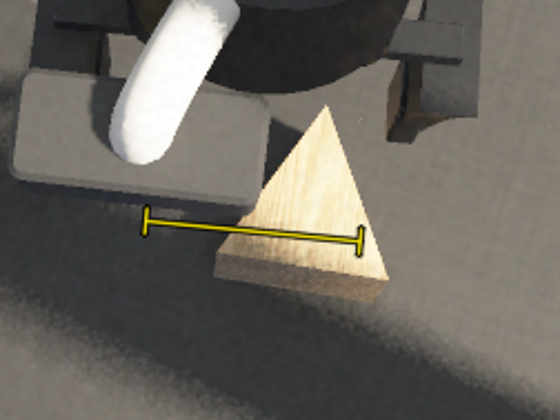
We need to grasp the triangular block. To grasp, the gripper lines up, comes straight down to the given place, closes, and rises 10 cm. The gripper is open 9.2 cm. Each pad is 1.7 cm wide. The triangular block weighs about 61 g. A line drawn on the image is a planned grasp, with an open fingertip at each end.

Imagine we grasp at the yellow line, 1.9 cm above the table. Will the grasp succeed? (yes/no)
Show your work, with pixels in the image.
Open fingertips: (145, 221) and (360, 241)
Way in: a finger hits the triangular block at (369, 225).
Answer: no
